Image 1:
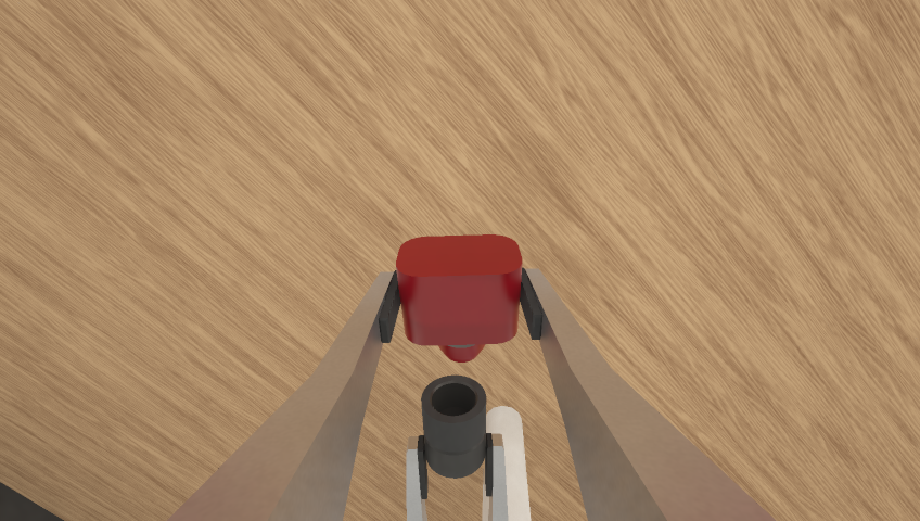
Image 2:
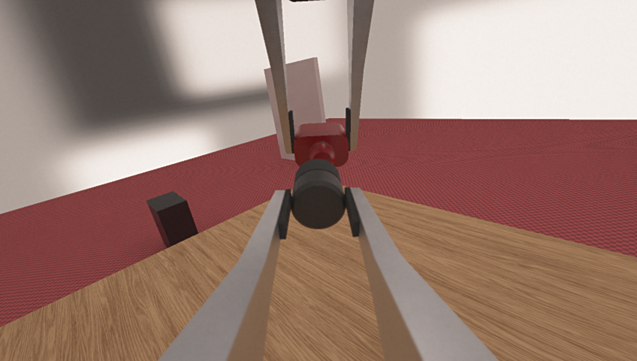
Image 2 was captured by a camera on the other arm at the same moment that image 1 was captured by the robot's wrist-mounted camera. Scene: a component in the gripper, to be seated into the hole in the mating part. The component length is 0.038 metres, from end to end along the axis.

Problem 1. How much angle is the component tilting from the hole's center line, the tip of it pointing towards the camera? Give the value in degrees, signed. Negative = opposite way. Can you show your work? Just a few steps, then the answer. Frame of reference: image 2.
Tip at [322, 161]
30 mm back along its center line: [320, 142]
If it were straight, that would be at [321, 147]
The difference has a component of 5.1 px closer to the camera
At about 1.34 px/mm, that's 5.1 / 1.34 = 3.8 mm
Its rear end leans asin(3.8 / 30) = 7° that way, so its tip points farther from the camera
So: -7
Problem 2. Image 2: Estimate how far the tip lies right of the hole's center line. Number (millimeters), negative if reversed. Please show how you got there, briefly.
Tip at [322, 161], hole at [317, 180]
Gap along the axis ≈ 23.9 mm
Pushed straight in, it lands at [323, 175]
Its miss has a component of 6.4 px right
Scale that way ≈ 1.85 px/mm
Offset = 6.4 / 1.85 = 3.5 mm
So: +3.5
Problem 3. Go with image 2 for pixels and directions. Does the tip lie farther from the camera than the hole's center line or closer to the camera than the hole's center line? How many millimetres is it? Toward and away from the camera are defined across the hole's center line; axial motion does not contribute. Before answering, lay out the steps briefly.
Image 2: tip at [322, 161], hole at [317, 180]
Image 1: tip at [461, 349], hole at [453, 397]
Let g be the gap along the axis, d the offset away from image 2's camera, and s the offset to the right in image 2
s ≈ 3.5 mm
In image 2 it looks 11.9 mm out along the axis: 0.4 g - 0.92 d + 0.03 s = 11.9
In image 1 it looks 15.5 mm out along the axis: 0.72 g + 0.69 d - 0.03 s = 15.5
Solving: g = 24.0 mm, d = -2.4 mm
So: 2.4 mm closer
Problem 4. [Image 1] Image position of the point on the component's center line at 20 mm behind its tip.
[460, 303]
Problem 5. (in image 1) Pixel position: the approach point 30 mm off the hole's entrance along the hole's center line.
[451, 330]
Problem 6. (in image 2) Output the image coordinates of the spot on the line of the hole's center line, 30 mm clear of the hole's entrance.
[316, 162]
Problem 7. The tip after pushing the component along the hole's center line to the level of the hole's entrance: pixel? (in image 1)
[462, 402]
